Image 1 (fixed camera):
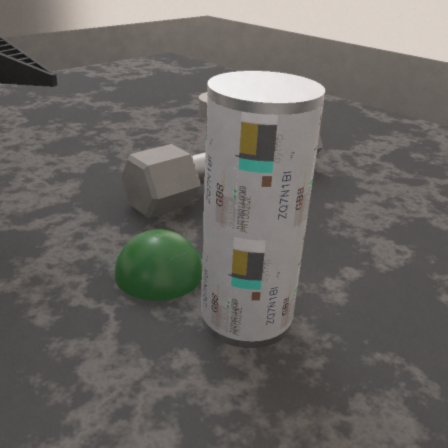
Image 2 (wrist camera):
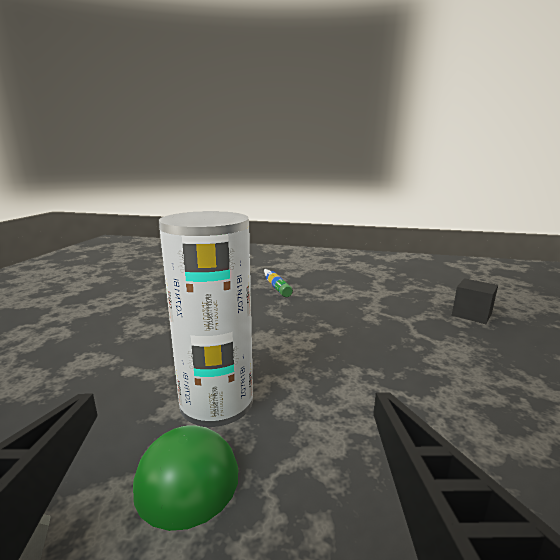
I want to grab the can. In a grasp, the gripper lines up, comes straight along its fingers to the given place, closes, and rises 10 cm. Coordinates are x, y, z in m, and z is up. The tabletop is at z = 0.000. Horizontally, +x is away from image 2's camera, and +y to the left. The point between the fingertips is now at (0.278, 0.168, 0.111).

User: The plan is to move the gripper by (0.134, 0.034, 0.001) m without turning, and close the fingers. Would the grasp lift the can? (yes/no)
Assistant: yes

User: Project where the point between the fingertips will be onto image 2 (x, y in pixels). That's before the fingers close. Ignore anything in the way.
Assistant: (205, 255)
